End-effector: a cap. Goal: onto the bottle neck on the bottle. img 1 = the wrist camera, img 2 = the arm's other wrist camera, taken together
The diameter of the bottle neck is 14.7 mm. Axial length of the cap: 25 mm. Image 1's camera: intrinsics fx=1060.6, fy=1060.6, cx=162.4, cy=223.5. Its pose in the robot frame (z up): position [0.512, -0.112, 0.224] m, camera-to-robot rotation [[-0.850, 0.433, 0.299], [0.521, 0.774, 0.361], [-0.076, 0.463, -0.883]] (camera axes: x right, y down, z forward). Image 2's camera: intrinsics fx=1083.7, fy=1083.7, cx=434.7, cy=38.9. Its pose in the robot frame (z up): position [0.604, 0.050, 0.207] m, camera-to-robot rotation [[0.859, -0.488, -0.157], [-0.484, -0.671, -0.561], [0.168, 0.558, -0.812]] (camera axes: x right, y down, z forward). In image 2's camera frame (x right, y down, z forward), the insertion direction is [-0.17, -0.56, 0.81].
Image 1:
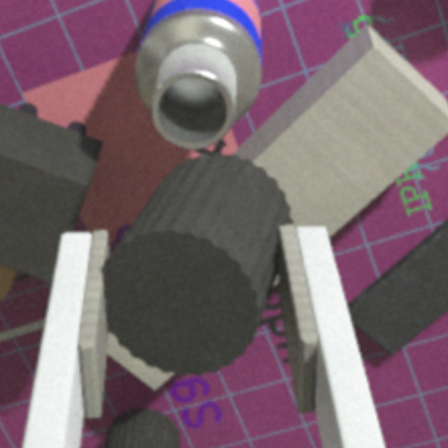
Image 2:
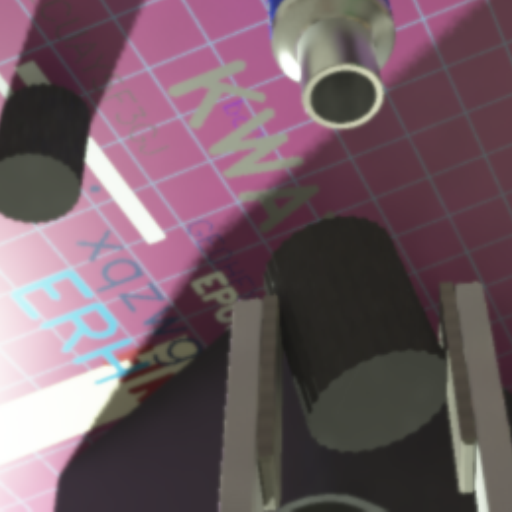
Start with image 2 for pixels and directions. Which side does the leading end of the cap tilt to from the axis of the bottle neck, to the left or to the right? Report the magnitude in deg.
11° left

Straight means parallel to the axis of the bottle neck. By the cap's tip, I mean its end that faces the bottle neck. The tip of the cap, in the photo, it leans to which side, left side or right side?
left

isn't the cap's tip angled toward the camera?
yes

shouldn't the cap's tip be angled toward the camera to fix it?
no

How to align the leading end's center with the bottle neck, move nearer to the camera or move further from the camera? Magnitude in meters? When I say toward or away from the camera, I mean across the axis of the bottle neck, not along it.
0.0005 m further

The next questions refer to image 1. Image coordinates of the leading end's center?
(221, 219)

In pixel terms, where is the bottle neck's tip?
(192, 111)

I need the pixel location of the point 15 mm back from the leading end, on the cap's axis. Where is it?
(196, 267)

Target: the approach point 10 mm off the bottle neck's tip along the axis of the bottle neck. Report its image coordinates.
(189, 133)

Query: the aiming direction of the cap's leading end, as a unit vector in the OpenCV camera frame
[0.26, -0.42, 0.87]

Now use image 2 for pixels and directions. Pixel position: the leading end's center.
(329, 265)

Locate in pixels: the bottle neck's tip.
(343, 97)

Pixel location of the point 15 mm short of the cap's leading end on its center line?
(359, 343)

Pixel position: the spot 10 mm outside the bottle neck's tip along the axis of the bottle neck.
(349, 132)

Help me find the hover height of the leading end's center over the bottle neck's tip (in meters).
0.0406

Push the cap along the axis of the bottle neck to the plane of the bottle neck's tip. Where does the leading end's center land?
(309, 100)

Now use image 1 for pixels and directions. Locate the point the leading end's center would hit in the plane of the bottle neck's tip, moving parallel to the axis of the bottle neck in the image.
(228, 111)

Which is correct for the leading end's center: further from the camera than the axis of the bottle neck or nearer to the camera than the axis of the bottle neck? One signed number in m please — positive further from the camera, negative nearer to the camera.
-0.0005

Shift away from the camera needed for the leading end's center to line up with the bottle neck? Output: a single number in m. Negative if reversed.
0.0005

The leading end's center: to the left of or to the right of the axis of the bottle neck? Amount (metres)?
0.0061 m right

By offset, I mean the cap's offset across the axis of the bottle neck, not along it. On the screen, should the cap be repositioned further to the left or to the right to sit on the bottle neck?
It should be repositioned further to the left.
